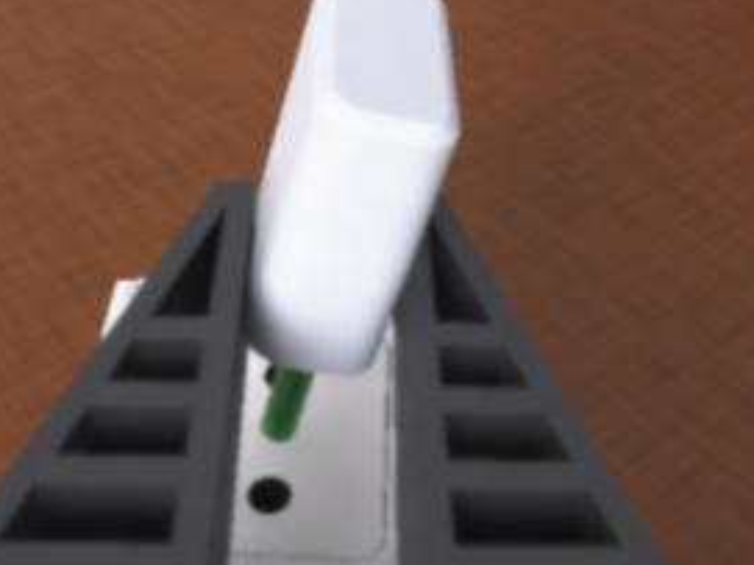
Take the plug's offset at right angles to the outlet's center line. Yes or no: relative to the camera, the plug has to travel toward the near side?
Yes
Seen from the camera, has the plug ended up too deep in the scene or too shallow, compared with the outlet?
Too deep
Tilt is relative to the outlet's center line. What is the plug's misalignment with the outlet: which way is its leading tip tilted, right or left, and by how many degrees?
Left, 12 degrees
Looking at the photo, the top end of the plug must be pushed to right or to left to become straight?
left
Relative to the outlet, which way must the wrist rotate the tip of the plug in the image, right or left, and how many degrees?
Right, 12 degrees
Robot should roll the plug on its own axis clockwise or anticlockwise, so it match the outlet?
clockwise
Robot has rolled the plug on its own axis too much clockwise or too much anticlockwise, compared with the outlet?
anticlockwise
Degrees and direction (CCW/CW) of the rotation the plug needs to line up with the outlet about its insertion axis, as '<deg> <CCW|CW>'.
2 CW
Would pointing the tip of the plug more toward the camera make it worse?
Yes
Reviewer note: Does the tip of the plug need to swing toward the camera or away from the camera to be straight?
The tip needs to swing 2° away from the camera.
